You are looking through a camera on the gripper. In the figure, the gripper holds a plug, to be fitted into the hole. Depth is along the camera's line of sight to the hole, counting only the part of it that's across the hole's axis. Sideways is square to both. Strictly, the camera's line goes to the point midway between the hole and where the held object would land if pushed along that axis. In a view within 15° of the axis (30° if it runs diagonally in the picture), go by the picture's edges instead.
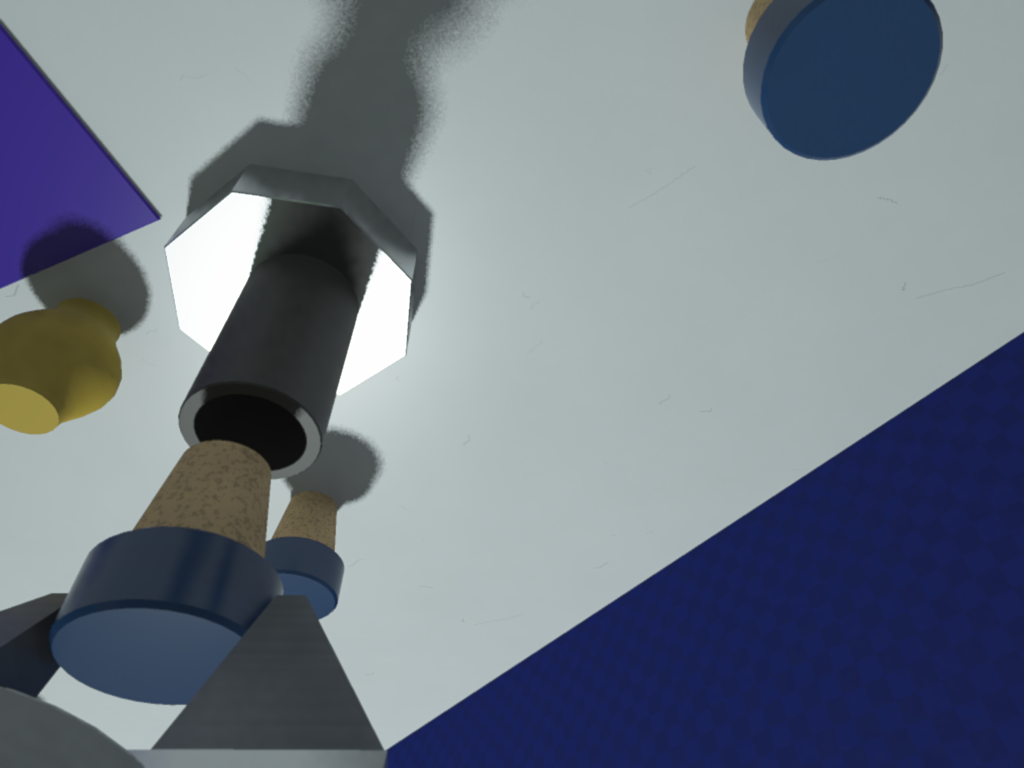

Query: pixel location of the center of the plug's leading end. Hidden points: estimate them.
(226, 471)

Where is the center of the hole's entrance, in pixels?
(251, 434)

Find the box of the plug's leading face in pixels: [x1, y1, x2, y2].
[179, 440, 271, 499]

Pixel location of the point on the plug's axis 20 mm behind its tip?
(199, 548)

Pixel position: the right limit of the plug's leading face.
(269, 483)

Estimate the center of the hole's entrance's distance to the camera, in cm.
17.0 cm

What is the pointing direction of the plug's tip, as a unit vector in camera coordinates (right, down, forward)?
[-0.07, -0.65, 0.76]

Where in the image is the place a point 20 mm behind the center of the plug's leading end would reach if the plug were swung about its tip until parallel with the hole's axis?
(194, 548)

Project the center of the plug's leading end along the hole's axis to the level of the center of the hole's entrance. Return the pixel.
(240, 436)

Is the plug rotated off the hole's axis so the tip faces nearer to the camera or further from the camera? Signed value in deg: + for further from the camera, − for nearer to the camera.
1

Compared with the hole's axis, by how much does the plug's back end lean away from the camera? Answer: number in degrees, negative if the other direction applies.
-1

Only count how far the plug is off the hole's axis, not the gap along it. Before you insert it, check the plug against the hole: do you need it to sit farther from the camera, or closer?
Closer

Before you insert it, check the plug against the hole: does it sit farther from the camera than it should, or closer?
Farther

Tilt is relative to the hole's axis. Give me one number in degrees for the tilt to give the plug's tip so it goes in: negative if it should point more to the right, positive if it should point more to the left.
-2°

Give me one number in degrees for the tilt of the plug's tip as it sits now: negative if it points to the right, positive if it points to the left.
+2°
